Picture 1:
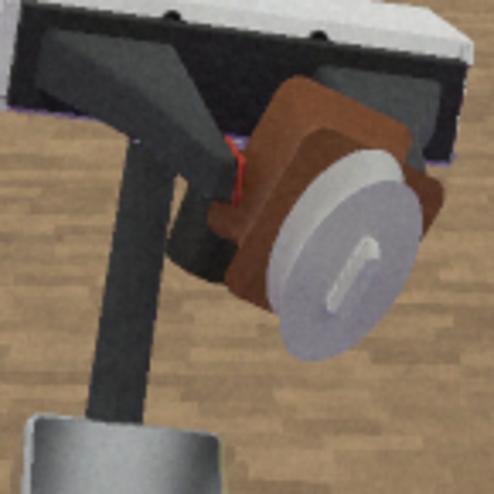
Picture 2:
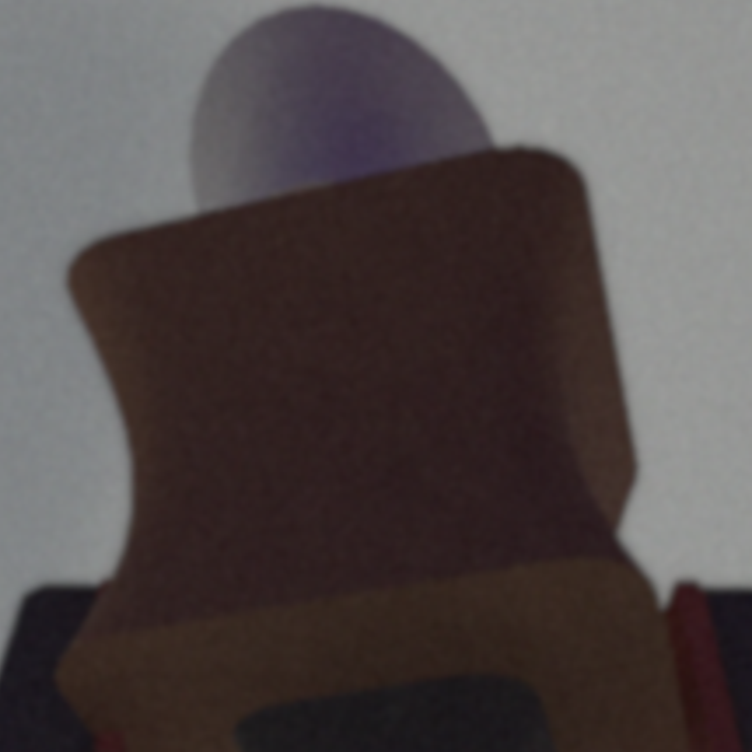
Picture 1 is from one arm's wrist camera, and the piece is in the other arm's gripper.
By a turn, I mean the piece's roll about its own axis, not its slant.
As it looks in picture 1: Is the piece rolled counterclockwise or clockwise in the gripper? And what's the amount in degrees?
18° clockwise
